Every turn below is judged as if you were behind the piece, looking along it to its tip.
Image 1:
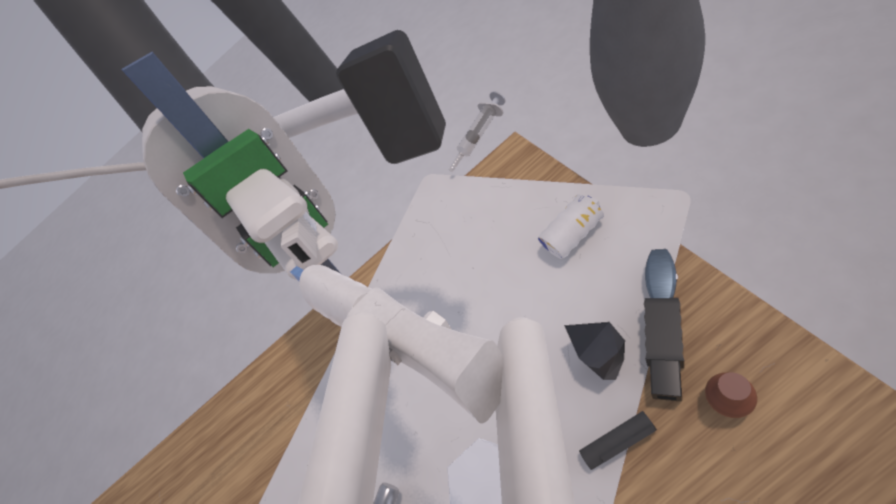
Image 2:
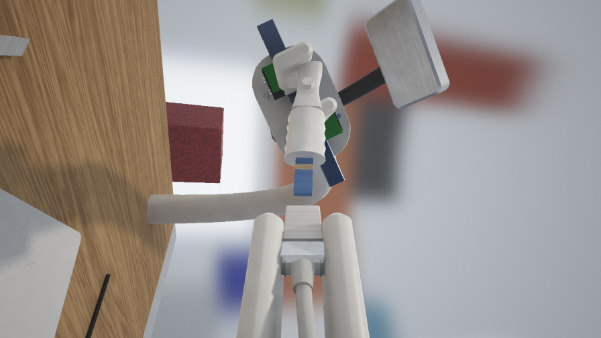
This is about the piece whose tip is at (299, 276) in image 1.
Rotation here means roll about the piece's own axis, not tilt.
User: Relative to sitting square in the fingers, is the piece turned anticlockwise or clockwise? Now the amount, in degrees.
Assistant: 36° anticlockwise
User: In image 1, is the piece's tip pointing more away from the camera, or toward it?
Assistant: Away
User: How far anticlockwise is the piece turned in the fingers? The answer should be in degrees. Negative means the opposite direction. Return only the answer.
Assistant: +36
